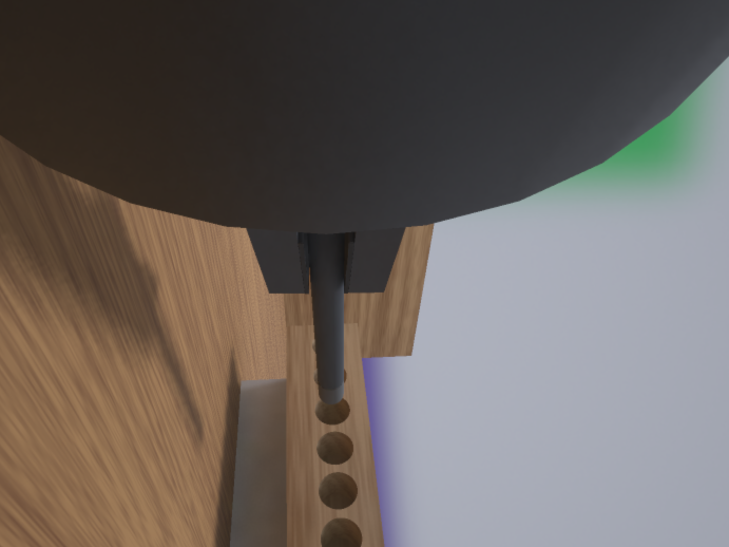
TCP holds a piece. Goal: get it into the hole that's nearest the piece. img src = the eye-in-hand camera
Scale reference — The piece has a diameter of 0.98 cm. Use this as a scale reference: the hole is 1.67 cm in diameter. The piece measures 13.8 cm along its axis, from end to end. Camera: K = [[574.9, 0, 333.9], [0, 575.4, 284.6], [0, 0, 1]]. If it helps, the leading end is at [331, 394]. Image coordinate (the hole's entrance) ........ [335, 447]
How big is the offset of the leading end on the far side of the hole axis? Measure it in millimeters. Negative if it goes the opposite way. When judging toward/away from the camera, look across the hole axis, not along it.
-3.0

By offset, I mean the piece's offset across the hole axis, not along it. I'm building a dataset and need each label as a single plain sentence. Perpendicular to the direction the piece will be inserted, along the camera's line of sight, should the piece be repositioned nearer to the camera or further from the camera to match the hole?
It should be repositioned further from the camera.

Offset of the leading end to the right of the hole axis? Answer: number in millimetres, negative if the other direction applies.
-1.8

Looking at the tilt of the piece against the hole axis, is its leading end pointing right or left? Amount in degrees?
1 deg right

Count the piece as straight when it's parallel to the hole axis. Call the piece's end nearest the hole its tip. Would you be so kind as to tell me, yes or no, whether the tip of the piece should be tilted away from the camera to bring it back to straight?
No

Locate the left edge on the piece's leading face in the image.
[321, 394]

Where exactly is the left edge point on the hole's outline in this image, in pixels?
[316, 447]

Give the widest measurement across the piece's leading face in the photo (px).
20

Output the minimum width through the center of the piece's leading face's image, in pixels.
18

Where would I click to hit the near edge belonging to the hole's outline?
[335, 464]

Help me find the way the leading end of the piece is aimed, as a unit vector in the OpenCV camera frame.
[0.01, 0.60, 0.80]

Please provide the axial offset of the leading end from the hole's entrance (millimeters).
45.1

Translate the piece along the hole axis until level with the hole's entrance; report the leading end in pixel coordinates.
[331, 453]
